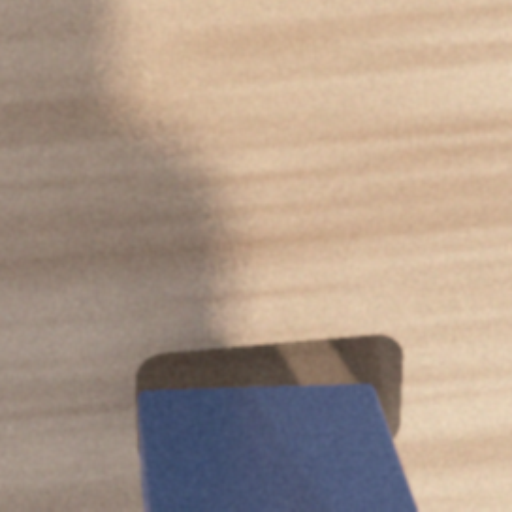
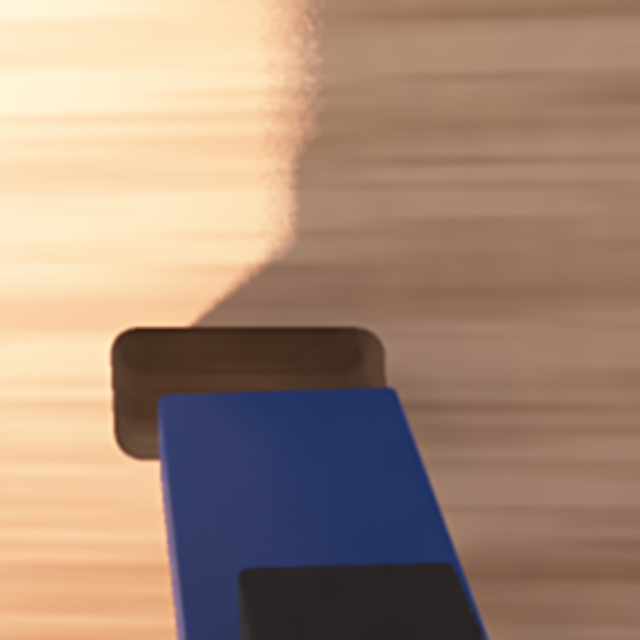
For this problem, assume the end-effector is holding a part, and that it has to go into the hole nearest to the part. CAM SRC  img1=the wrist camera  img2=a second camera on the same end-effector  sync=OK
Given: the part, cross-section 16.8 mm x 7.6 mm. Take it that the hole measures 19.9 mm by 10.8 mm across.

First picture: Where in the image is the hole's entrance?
[269, 402]
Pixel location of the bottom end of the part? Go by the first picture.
[254, 426]
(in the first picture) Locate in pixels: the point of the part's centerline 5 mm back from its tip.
[266, 477]
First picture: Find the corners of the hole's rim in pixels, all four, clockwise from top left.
[134, 355], [404, 331], [399, 448], [138, 472]
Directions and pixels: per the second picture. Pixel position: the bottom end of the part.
[276, 430]
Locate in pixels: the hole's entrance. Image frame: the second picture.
[247, 395]
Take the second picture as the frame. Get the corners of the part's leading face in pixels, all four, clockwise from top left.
[166, 395], [385, 389], [384, 464], [169, 471]
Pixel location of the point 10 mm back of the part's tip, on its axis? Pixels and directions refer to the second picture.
[301, 538]
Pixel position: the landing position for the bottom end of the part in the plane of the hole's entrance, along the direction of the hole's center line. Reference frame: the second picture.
[272, 405]
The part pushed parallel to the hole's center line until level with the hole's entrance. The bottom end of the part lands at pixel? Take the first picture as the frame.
[245, 396]
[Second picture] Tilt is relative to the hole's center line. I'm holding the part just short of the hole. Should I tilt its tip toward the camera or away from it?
Away from the camera.
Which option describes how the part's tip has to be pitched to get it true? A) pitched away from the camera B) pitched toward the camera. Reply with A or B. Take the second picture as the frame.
A
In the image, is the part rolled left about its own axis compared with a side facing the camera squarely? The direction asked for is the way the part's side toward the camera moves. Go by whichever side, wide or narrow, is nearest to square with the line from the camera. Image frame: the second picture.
no
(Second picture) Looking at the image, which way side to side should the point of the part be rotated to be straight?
Right
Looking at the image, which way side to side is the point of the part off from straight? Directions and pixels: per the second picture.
Left
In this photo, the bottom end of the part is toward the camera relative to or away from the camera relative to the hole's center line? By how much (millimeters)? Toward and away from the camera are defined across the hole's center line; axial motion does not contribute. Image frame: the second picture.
1.0 mm away
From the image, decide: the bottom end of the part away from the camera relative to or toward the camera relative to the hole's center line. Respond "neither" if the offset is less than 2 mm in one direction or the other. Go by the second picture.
neither
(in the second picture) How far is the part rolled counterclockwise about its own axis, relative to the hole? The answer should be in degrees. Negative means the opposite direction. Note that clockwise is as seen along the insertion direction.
0
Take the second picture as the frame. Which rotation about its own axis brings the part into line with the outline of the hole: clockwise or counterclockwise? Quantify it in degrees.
0°
